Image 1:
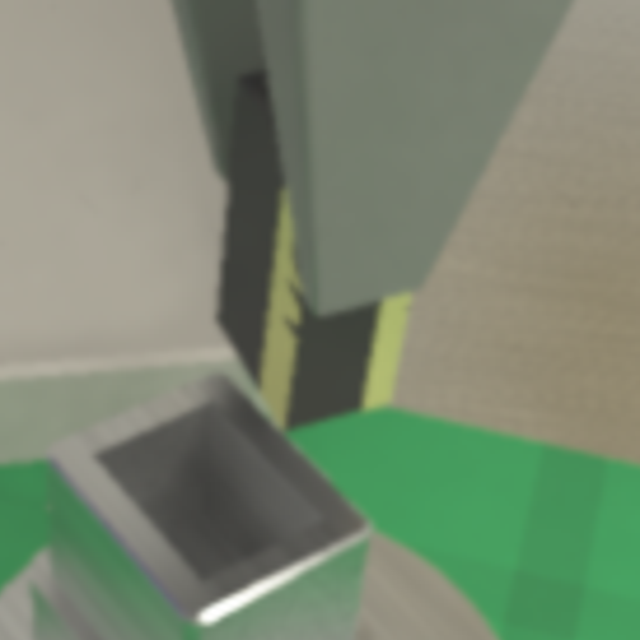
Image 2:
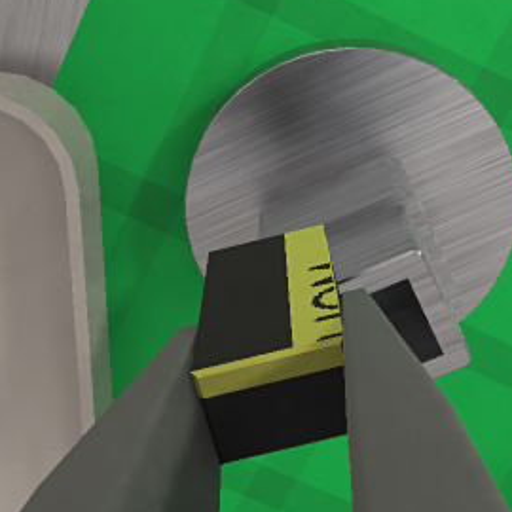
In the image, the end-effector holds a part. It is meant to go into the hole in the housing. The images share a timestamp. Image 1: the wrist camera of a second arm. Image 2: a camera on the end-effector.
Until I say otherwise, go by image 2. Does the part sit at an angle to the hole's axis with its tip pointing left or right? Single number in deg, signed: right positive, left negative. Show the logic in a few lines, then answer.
Tip at (275, 273)
30 mm back along its center line: (280, 396)
If it were straight, that would be at (269, 401)
The difference has a component of 11.0 px right
At about 9.37 px/mm, that's 11.0 / 9.37 = 1.2 mm
Its rear end leans asin(1.2 / 30) = 2° that way, so its tip points left
Final answer: -2
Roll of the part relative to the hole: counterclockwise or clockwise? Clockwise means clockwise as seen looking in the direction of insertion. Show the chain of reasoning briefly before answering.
Across its tip, its midline runs from (223, 285) to (327, 260)
Matched to the hole, that would run from (227, 294) to (324, 251)
So it's rolled about 11° clockwise
Final answer: clockwise
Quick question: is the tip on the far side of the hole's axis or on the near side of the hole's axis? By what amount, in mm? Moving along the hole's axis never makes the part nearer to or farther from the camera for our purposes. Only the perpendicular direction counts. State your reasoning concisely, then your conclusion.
Image 2: tip at (275, 273), hole at (368, 340)
Image 1: tip at (301, 364), hole at (207, 486)
Let g be the gap along the axis, d the offset away from image 2's camera, and s the offset to the right in image 2
s ≈ -12.6 mm
In image 2 it looks -10.9 mm out along the axis: 0.52 g + 0.85 d + 0.08 s = -10.9
In image 1 it looks 12.6 mm out along the axis: 0.67 g - 0.2 d - 0.71 s = 12.6
Solving: g = 1.7 mm, d = -12.7 mm
Final answer: near side, 12.7 mm
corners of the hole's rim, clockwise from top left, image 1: (91, 454), (211, 400), (325, 518), (202, 582)
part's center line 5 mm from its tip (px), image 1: (306, 329)
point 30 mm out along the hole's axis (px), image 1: (220, 239)
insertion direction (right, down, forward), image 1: [-0.10, 0.72, 0.69]
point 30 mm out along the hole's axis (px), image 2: (392, 483)
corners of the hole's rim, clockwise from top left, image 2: (291, 326), (407, 277), (444, 354), (330, 400)
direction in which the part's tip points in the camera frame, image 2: [-0.03, -0.23, 0.97]
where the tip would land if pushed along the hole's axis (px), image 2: (275, 268)
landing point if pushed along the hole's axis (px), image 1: (299, 375)
